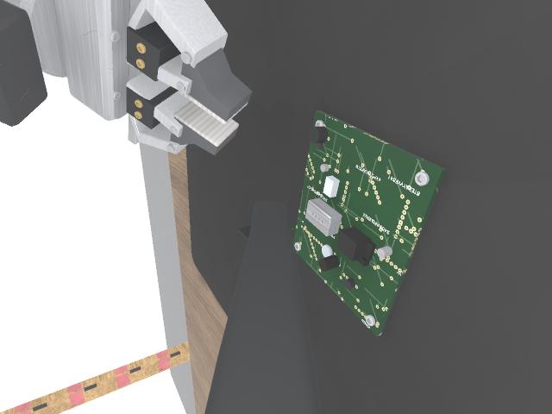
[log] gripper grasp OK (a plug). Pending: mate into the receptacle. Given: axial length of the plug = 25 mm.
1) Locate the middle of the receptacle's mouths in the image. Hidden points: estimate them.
[317, 217]

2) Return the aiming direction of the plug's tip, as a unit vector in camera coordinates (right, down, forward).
[0.78, -0.23, 0.58]

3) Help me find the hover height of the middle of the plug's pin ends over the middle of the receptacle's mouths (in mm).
17.6 mm

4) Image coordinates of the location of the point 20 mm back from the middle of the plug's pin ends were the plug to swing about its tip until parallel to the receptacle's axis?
[250, 233]

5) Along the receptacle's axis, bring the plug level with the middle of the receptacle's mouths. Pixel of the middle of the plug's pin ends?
[320, 216]

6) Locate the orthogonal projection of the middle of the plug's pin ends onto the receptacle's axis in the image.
[286, 225]

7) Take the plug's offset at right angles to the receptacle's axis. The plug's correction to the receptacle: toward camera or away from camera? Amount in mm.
Away from camera, 3.0 mm.

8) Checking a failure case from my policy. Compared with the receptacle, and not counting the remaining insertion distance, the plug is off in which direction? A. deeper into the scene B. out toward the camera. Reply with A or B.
B

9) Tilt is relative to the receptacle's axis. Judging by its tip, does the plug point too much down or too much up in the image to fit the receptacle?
up

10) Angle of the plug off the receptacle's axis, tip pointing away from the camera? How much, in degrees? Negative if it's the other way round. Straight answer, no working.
6

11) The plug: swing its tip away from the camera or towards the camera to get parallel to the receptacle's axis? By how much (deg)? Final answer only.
towards, 6°

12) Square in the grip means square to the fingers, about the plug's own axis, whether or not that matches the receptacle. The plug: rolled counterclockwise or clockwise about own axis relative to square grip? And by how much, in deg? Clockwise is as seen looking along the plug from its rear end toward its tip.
0°
